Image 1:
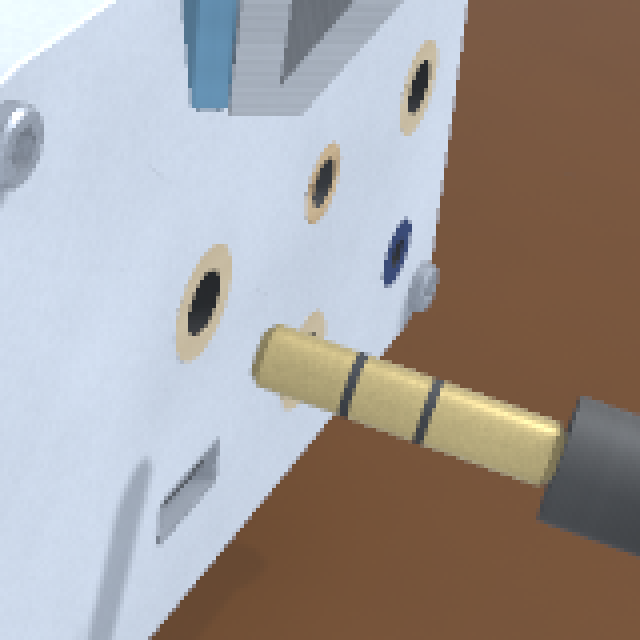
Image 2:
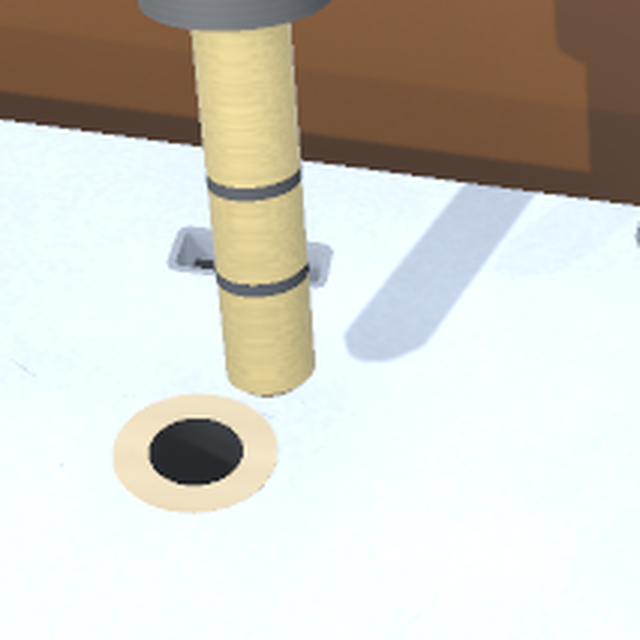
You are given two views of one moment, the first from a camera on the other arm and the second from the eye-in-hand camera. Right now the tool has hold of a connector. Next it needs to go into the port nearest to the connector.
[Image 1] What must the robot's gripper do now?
Swing the connector's tail end 12 degrees closer to the camera, pivoting on its tip. Shift the connector 3 mm up in the image and 4 mm farther from the camera. Then slide it straight in.
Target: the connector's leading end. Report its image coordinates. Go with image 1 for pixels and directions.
[258, 351]
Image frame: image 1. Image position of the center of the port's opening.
[203, 302]
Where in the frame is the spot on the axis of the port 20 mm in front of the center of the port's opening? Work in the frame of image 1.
[391, 365]
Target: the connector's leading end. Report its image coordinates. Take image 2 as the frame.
[272, 379]
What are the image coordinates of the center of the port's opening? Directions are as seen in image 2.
[196, 451]
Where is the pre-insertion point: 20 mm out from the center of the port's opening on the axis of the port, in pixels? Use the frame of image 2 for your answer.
[208, 244]
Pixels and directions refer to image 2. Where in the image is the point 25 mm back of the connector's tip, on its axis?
[244, 65]
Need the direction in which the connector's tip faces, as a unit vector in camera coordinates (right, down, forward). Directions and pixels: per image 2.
[-0.01, 0.91, 0.41]
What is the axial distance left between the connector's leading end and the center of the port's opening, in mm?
8 mm
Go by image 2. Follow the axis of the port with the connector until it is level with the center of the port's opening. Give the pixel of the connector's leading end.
[264, 461]
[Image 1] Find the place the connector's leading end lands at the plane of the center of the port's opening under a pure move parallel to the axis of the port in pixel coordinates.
[179, 325]
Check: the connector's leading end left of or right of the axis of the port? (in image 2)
Right
